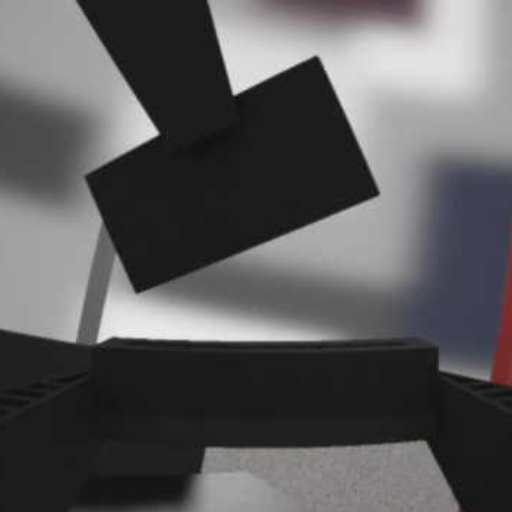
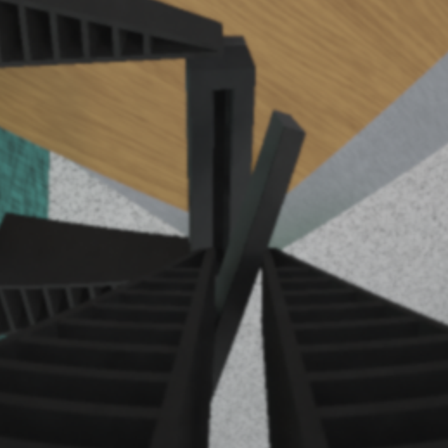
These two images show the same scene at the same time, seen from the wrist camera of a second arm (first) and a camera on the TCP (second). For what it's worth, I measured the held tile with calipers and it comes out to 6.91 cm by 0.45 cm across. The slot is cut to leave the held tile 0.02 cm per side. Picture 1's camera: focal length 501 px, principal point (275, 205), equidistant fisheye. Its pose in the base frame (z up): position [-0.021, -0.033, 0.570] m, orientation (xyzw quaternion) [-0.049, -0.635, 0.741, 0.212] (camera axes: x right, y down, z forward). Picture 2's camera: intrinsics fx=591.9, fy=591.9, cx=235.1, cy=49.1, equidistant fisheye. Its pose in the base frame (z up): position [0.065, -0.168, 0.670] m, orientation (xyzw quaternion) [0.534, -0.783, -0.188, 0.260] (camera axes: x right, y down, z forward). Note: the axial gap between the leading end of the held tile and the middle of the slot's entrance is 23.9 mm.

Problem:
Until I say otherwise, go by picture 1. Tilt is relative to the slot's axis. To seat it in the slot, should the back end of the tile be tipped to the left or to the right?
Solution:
right
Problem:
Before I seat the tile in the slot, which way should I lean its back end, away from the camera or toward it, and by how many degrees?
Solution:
Away from the camera, by 8 degrees.
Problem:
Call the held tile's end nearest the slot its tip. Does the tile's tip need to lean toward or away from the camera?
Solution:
It needs to lean toward the camera.
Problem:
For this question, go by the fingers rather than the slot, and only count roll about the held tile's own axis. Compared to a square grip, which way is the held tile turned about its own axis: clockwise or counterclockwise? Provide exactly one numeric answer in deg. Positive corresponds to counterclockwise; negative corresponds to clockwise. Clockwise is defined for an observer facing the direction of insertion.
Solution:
-18
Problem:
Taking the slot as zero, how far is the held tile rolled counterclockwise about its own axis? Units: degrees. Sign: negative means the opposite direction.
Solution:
-18
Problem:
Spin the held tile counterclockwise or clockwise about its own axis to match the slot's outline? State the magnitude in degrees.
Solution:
counterclockwise, 18 degrees
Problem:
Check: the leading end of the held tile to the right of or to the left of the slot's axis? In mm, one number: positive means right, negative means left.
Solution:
-3.9
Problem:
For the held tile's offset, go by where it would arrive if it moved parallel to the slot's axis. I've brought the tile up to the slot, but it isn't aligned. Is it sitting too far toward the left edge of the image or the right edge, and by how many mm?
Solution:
The left edge, 3.9 mm
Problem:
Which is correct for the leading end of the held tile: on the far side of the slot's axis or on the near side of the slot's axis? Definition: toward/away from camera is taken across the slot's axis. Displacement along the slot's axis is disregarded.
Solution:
far side
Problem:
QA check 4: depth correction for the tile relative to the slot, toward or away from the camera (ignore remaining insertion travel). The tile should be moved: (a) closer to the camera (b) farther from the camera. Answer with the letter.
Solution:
a
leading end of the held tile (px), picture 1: (249, 248)
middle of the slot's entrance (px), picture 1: (265, 346)
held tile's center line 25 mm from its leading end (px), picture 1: (207, 155)
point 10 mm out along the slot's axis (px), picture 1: (265, 305)
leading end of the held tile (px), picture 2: (240, 238)
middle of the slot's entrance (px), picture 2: (221, 194)
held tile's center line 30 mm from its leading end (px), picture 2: (240, 281)
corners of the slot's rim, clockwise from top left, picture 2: (213, 90), (232, 89), (227, 276), (212, 277)
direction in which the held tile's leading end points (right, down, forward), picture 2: [0.00, 0.01, 1.00]
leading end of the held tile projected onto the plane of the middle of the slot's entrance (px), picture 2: (228, 183)
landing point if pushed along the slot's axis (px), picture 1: (249, 345)
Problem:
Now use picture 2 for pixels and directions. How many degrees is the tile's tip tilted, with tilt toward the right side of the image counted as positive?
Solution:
4°
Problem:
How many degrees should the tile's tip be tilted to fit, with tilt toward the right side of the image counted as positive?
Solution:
-4°
